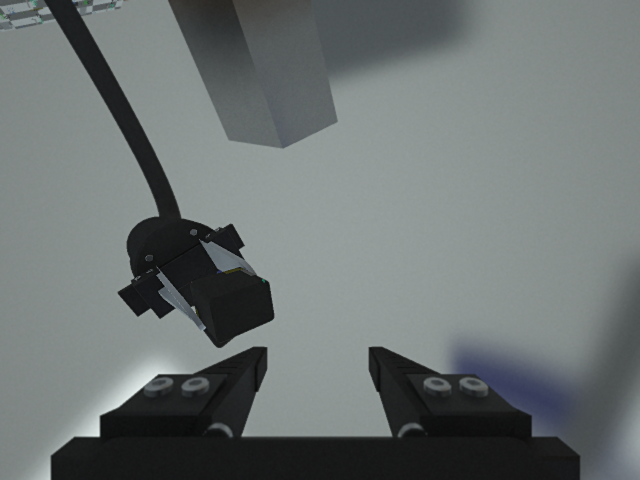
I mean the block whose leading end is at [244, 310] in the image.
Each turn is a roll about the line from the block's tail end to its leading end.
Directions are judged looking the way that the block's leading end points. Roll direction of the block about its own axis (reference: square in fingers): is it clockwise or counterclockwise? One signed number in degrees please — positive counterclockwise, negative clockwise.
+20
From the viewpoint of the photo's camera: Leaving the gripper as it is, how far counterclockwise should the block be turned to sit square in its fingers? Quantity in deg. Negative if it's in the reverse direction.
+20
